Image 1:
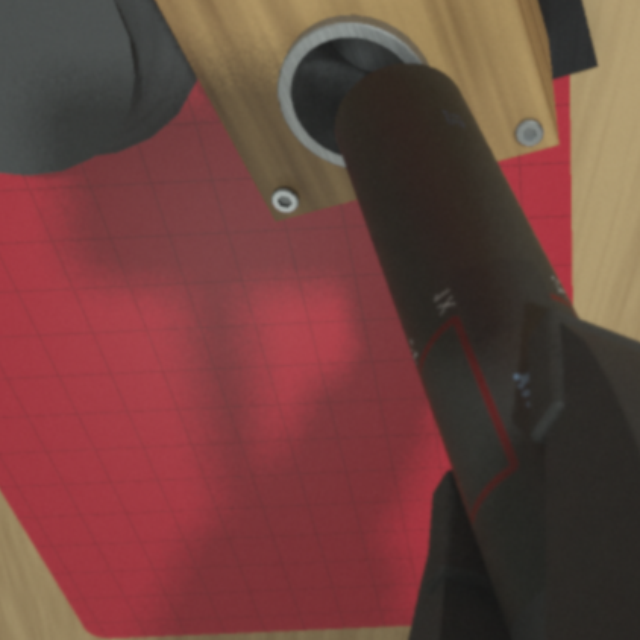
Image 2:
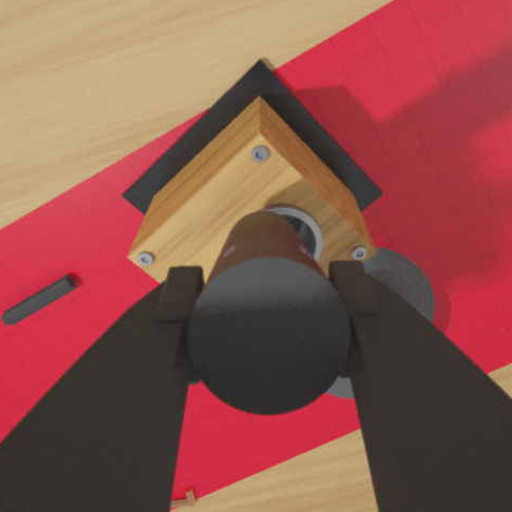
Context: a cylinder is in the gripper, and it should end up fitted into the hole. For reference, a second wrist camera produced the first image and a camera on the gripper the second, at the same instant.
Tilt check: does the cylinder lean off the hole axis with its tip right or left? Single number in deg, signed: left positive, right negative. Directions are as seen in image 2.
1.2
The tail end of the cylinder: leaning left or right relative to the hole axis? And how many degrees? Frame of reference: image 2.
Right, 1.2°
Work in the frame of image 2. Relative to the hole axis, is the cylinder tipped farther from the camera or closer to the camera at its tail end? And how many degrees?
Closer, 20.7°
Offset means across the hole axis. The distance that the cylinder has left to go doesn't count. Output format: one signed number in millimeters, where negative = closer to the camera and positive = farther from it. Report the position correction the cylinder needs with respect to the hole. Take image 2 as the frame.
9.1
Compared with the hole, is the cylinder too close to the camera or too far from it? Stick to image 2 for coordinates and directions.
Too close
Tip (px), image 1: [401, 123]
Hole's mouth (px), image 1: [356, 100]
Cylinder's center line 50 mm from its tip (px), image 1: [476, 296]
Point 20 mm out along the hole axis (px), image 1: [344, 144]
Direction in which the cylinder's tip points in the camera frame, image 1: [-0.33, -0.72, 0.61]
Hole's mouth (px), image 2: [281, 245]
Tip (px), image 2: [263, 247]
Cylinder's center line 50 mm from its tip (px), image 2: [264, 272]
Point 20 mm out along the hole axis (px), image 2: [284, 271]
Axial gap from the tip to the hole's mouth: 16.6 mm
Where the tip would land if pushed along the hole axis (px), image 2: [262, 226]
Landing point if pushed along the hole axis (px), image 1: [408, 87]
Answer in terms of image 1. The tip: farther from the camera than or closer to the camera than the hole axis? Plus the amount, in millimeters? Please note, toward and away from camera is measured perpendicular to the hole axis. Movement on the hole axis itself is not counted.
Closer, 6.2 mm
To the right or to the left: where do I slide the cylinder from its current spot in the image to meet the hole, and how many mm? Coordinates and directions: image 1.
To the left, 9.9 mm
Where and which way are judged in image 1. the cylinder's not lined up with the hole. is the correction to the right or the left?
to the left
